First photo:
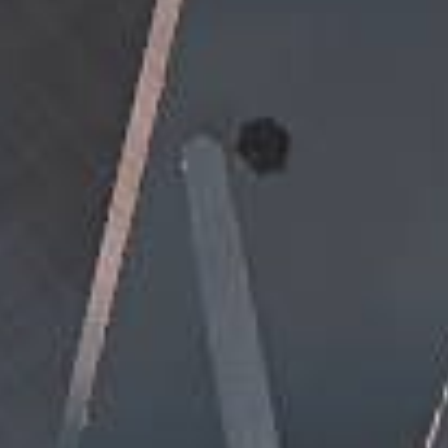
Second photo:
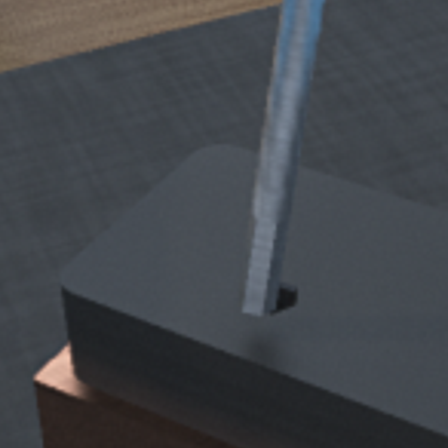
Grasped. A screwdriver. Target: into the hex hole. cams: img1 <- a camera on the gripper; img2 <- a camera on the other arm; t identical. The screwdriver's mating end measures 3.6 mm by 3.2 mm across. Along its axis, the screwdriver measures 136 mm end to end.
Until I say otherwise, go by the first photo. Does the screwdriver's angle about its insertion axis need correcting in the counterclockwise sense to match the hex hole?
No.
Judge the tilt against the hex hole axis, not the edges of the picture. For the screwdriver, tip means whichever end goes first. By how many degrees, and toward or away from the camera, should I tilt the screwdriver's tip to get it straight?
7 degrees, away from the camera.
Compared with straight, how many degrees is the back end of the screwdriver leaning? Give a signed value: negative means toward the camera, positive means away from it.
+7°
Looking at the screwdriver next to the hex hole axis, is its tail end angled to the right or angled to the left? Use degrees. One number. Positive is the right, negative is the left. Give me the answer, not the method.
10
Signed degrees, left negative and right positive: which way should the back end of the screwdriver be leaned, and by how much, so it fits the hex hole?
-10°
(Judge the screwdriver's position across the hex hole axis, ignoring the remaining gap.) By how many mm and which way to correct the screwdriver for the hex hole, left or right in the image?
4.6 mm right
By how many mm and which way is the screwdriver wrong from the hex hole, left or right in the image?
4.6 mm left
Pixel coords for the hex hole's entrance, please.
[263, 148]
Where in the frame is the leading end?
[202, 154]
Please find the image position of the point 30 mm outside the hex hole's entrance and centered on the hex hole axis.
[241, 306]
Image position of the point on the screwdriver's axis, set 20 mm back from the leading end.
[227, 298]
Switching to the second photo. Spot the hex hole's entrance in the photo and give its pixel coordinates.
[273, 296]
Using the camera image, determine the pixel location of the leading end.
[255, 307]
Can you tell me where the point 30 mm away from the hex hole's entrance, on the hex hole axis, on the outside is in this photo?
[254, 23]
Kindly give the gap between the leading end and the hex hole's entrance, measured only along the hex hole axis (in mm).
2.4
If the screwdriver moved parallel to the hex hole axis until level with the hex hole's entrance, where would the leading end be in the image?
[257, 327]
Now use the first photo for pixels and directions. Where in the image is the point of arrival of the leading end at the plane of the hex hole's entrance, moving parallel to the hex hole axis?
[204, 143]
